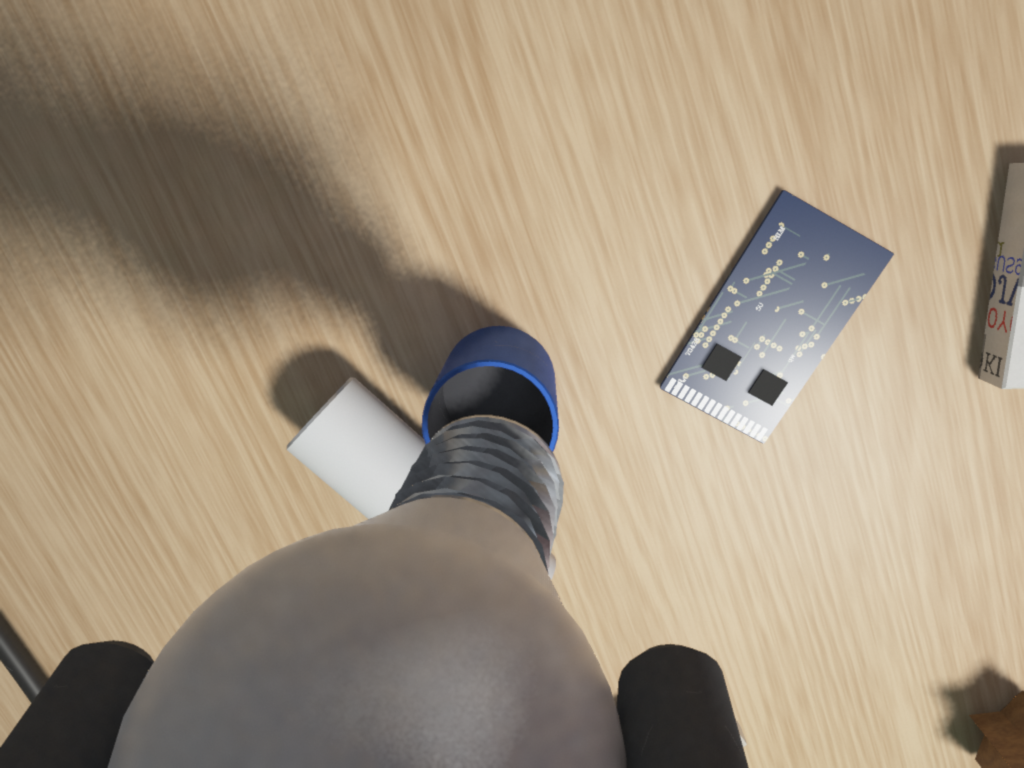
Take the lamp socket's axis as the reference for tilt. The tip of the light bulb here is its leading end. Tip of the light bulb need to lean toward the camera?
No
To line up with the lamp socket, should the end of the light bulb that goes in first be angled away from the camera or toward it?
away
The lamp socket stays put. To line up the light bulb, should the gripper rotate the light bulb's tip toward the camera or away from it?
Rotate the tip 9° away from the camera.
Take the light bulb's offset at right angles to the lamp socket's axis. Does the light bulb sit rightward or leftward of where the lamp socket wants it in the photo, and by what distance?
Rightward, 2.0 mm
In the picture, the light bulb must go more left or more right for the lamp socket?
More left
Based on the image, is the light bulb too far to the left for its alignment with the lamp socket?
No
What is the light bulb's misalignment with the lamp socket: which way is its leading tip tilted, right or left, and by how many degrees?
Right, 6 degrees
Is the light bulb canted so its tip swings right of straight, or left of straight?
Right
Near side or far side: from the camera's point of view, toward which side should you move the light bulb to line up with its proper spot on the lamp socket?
Far side
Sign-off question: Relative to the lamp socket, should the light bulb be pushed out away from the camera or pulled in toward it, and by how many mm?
Out away from the camera, 1.7 mm
